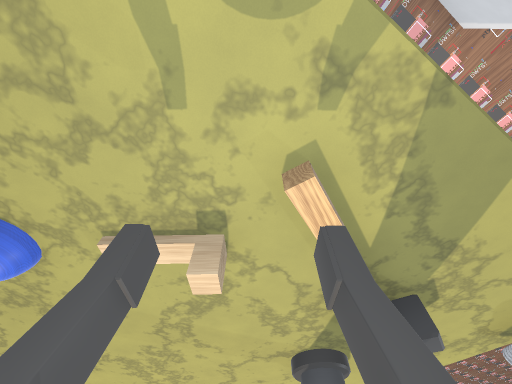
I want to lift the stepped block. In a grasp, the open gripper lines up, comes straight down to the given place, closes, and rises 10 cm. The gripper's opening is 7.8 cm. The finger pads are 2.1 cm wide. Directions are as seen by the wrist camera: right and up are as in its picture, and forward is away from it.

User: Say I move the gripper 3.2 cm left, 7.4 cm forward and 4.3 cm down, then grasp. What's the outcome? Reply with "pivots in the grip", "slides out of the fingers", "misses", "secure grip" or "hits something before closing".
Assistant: secure grip
